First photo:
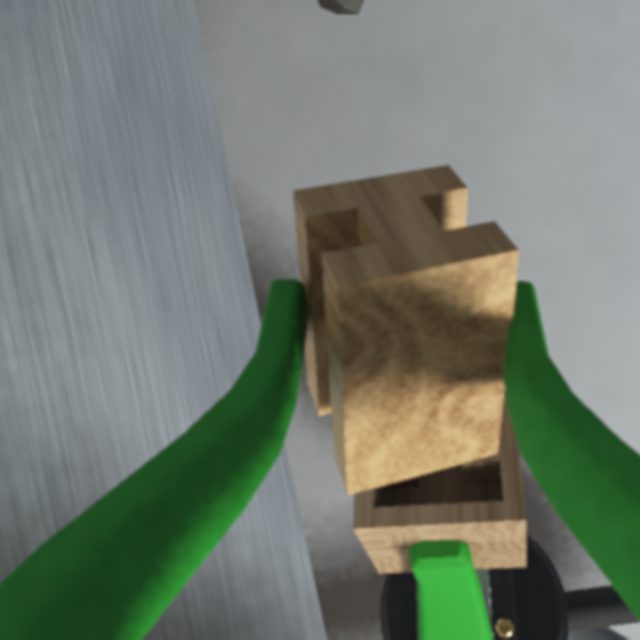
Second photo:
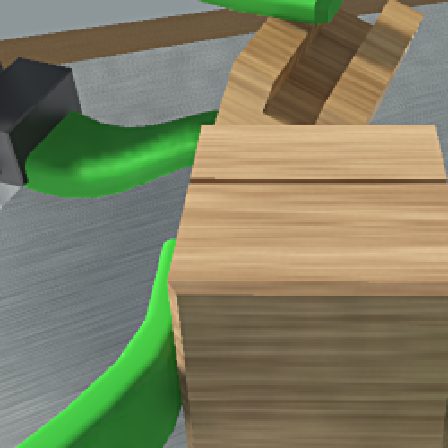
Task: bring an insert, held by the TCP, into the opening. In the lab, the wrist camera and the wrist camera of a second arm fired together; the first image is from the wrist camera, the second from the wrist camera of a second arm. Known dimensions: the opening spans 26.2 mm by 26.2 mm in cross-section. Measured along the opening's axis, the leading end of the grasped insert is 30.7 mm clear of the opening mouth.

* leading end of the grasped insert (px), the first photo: (398, 417)
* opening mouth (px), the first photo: (435, 441)
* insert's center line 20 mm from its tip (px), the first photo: (398, 329)
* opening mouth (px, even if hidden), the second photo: (318, 220)
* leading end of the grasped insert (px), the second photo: (279, 143)
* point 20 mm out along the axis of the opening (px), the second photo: (318, 154)
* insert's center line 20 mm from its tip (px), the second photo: (316, 86)
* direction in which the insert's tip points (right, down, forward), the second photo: [-0.35, 0.63, -0.69]
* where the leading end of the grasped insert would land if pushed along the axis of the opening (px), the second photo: (271, 240)
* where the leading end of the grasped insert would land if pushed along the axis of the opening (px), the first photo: (417, 477)
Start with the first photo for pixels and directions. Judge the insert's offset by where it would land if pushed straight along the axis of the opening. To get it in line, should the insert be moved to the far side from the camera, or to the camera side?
To the far side from the camera, 6.3 mm.
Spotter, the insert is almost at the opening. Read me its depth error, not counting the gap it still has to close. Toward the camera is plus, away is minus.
+6.3 mm
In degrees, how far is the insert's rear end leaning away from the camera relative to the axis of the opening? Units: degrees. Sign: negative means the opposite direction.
18
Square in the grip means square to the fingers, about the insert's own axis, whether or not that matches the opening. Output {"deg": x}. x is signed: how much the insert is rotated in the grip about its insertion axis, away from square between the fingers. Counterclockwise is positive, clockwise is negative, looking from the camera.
{"deg": 20}
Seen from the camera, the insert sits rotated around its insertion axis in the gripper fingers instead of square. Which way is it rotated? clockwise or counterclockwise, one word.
counterclockwise
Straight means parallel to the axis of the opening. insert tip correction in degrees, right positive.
12
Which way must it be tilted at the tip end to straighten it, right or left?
right
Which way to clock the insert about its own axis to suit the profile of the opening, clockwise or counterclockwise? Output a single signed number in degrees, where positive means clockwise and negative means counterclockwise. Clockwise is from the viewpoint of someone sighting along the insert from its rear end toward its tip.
20
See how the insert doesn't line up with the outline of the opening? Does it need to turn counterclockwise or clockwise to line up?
clockwise
